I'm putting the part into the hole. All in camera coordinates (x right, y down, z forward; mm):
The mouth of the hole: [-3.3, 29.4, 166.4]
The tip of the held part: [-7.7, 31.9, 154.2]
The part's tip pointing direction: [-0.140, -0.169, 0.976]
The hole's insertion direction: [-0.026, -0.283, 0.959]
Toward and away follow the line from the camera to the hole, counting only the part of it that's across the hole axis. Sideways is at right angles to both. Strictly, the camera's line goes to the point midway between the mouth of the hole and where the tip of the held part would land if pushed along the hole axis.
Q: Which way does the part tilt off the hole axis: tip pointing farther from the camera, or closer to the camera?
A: Farther
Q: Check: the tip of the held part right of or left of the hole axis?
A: Left
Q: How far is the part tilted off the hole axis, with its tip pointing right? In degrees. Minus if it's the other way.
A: -6
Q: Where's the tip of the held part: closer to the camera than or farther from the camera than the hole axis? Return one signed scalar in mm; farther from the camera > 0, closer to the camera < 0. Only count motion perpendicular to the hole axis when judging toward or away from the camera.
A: -1.0
